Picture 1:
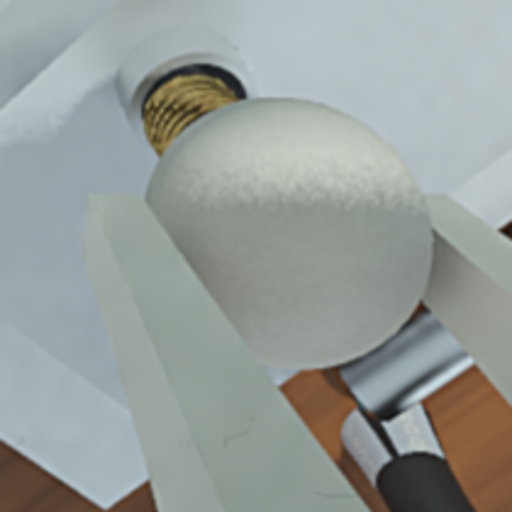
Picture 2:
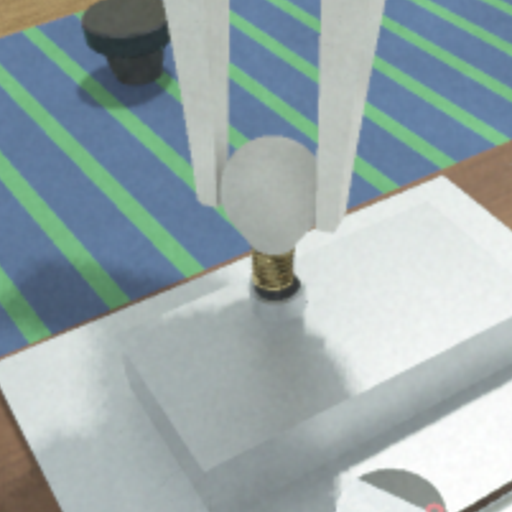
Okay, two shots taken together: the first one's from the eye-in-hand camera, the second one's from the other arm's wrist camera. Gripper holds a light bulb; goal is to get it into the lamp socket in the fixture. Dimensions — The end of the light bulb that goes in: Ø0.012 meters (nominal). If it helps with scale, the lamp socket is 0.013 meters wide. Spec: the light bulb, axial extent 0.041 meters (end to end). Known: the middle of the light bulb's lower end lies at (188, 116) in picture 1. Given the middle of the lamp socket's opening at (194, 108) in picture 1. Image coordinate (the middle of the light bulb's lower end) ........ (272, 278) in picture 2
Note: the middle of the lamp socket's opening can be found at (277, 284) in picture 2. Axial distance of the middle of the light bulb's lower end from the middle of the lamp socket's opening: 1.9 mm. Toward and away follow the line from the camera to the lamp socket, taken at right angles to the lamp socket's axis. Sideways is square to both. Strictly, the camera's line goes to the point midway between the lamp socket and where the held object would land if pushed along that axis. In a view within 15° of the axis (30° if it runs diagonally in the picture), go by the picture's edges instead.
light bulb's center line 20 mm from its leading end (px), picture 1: (252, 194)
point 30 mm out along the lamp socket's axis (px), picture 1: (276, 263)
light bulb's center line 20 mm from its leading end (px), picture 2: (273, 216)
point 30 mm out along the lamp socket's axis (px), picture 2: (268, 196)
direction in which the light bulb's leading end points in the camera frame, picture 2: [-0.07, 0.76, 0.64]
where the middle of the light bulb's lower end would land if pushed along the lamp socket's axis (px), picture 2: (273, 283)
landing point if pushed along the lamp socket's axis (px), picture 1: (184, 108)
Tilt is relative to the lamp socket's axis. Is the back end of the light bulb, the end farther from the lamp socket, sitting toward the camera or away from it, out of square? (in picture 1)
Toward the camera
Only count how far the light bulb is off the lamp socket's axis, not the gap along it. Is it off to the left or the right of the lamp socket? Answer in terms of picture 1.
left
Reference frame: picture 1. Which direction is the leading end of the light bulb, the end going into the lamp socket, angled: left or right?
left
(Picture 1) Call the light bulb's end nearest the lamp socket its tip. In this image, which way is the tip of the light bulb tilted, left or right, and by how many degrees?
Left, 6 degrees
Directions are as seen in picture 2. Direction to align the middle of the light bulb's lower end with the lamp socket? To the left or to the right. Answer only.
right
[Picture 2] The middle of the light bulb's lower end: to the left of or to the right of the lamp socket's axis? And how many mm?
1.1 mm left
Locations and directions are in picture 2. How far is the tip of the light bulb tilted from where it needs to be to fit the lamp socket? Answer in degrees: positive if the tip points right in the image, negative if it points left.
-6°
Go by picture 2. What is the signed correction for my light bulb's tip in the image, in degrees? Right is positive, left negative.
6°
